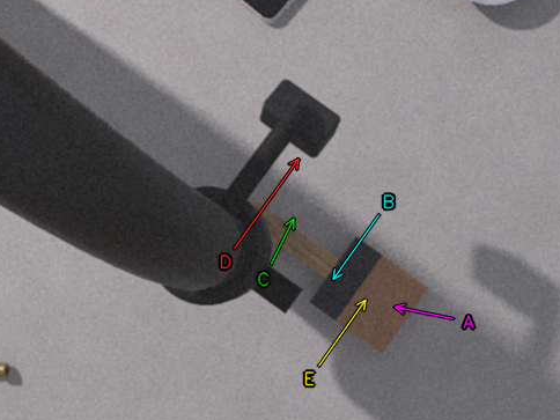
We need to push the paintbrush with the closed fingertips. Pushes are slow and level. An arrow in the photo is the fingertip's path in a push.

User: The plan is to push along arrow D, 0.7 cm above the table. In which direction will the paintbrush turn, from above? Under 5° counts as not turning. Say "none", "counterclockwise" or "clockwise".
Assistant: clockwise
